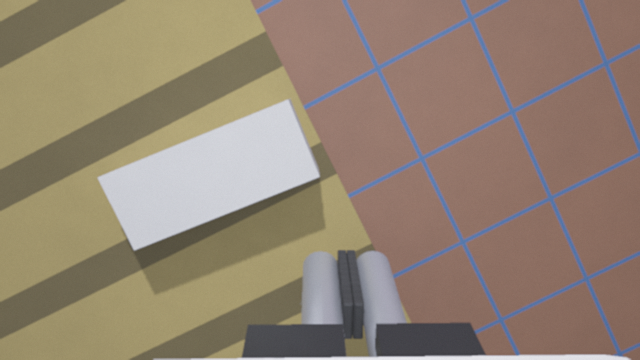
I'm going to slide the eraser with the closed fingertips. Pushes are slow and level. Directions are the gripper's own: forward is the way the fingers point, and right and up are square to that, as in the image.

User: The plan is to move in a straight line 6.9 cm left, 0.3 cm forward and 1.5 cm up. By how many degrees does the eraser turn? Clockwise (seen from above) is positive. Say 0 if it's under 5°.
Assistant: 21
